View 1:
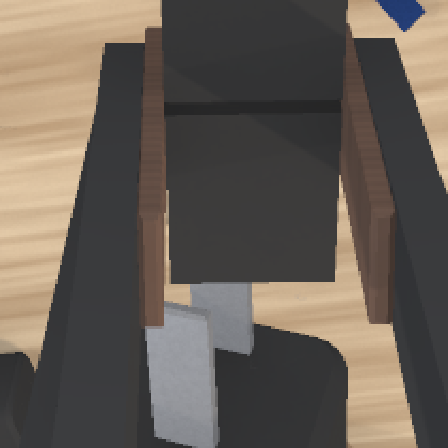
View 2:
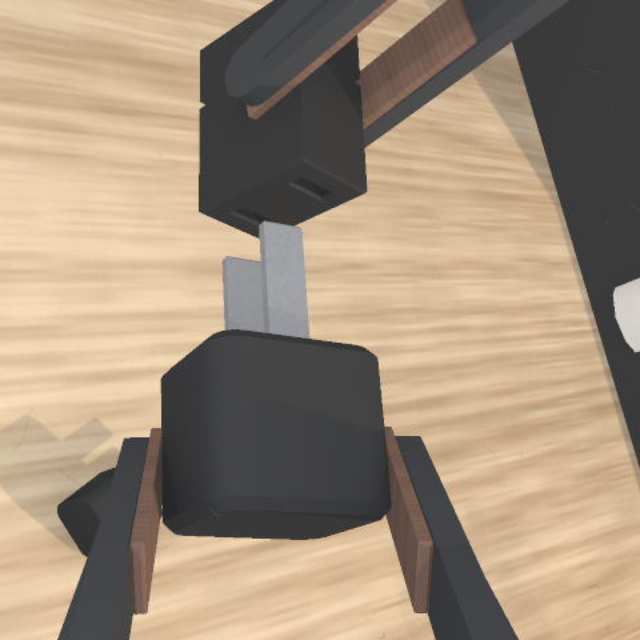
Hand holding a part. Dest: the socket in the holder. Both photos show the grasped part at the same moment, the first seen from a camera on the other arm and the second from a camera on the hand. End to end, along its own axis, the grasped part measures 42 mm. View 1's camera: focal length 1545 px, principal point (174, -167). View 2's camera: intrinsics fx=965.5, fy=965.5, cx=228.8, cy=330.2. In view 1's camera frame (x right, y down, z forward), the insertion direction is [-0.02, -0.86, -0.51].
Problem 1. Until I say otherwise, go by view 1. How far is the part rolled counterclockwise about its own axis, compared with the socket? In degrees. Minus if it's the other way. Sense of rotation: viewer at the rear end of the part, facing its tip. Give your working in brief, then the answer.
Across its tip, its midline runs from (167, 253) to (228, 266)
Matched to the socket, that would run from (166, 260) to (230, 258)
So it's rolled about 19° counterclockwise
=> 19
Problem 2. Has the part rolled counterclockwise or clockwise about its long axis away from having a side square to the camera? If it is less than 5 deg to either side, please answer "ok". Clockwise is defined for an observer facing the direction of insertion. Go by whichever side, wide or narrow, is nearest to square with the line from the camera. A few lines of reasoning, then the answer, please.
Across its tip, its midline runs from (167, 253) to (228, 266)
Square to the camera, that would run from (166, 261) to (230, 257)
So it's rolled about 20° counterclockwise
=> Counterclockwise
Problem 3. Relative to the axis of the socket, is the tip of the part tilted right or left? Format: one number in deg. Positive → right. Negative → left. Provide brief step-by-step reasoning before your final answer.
Tip at (198, 259)
20 mm back along its center line: (206, 399)
If it were straight, that would be at (200, 397)
The difference has a component of 5.9 px right
At about 9.56 px/mm, that's 5.9 / 9.56 = 0.6 mm
Its rear end leans asin(0.6 / 20) = 2° that way, so its tip points left
=> -2
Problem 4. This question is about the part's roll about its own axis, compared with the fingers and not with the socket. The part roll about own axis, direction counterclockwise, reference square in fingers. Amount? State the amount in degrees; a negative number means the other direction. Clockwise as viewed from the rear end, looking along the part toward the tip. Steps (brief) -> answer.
Across its tip, its midline runs from (167, 253) to (228, 266)
Square in the fingers, that would run from (175, 244) to (221, 275)
So it's rolled about 26° clockwise
=> -26
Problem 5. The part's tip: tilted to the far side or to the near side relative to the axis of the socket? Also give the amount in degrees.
Far side, 1 deg
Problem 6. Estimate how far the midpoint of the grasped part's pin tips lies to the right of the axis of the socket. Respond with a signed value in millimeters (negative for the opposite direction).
-4.8
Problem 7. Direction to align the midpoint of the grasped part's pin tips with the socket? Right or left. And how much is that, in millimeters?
Right, 4.8 mm
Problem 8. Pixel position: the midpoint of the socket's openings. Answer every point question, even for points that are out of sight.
(246, 195)
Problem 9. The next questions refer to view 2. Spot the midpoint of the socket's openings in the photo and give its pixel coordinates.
(281, 204)
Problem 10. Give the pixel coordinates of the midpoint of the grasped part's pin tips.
(260, 242)
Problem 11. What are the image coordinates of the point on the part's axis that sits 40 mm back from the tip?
(274, 508)
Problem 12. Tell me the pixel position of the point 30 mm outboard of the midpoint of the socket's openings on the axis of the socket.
(286, 386)
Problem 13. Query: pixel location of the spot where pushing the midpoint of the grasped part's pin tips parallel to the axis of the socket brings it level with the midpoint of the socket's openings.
(259, 193)
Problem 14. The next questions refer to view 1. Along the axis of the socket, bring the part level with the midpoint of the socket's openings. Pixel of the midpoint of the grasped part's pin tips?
(196, 196)
